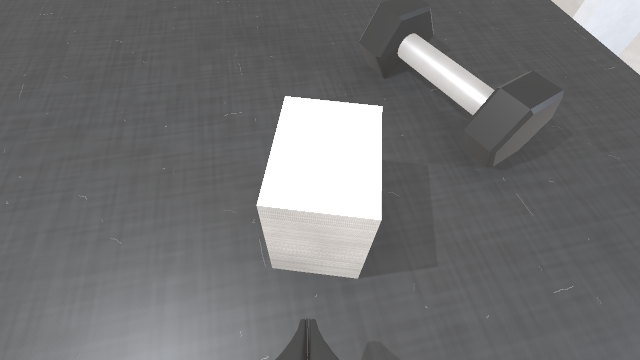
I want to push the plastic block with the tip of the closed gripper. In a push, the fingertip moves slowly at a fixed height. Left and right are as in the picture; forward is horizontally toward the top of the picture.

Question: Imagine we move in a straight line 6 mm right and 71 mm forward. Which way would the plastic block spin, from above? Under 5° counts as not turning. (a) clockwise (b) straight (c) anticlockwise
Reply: b

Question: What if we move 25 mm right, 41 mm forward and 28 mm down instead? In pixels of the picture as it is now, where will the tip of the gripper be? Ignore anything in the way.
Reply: (354, 264)

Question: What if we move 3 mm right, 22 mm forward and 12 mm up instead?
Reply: (316, 274)

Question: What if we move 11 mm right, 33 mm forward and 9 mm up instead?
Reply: (333, 252)
